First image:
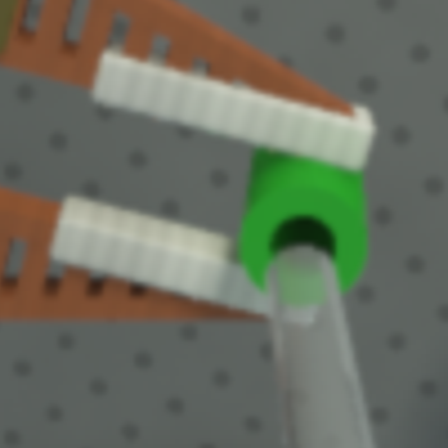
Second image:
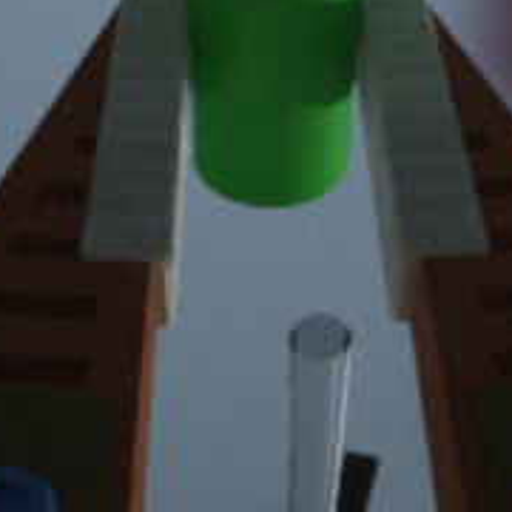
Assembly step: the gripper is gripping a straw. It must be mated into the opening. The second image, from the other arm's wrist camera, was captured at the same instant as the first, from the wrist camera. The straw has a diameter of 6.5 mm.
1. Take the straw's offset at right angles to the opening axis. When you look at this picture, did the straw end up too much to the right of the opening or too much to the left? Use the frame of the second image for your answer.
right

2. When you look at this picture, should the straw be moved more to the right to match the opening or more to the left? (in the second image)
left

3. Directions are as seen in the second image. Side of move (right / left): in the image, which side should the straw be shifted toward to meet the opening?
Left

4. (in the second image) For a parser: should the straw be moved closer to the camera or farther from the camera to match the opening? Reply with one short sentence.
It should be moved farther from the camera.

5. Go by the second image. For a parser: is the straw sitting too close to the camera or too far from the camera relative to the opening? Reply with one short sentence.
It is too close to the camera.

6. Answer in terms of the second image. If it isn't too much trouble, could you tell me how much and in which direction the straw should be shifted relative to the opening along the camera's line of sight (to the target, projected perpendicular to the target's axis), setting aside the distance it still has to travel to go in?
1.0 mm away from the camera

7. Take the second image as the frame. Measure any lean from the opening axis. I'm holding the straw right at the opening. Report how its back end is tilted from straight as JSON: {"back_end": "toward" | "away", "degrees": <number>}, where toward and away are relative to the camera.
{"back_end": "away", "degrees": 4.0}
